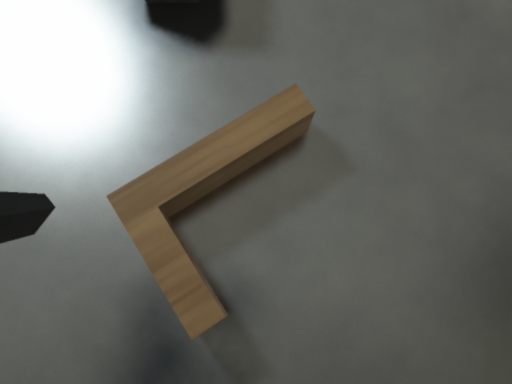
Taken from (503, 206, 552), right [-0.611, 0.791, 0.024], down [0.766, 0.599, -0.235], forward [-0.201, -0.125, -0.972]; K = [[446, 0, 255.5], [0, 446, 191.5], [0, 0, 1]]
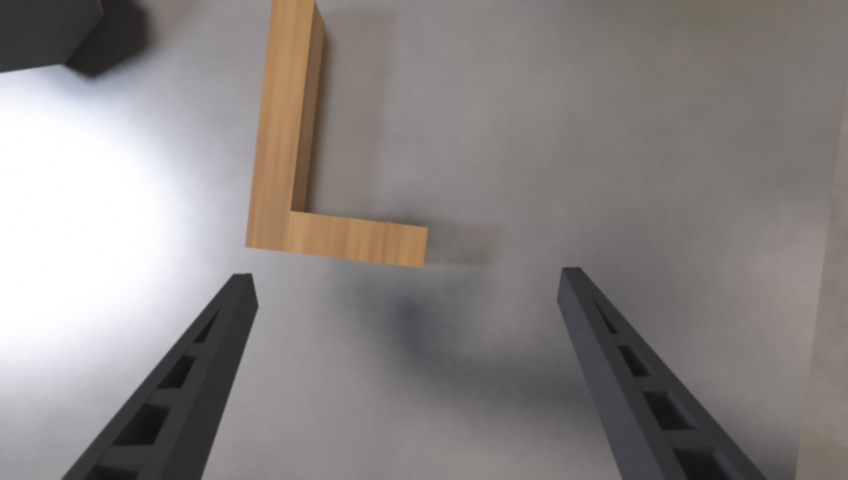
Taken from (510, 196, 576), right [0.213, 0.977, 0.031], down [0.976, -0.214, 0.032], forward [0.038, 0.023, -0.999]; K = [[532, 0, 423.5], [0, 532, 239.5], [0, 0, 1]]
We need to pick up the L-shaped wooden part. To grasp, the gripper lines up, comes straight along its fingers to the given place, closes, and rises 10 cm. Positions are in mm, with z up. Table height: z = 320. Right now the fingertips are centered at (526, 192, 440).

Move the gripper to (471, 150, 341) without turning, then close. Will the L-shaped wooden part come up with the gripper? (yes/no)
yes

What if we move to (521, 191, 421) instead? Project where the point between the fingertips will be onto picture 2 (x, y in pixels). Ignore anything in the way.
(400, 263)

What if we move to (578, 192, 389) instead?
(439, 410)

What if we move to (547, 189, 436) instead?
(413, 364)

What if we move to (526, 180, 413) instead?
(368, 285)
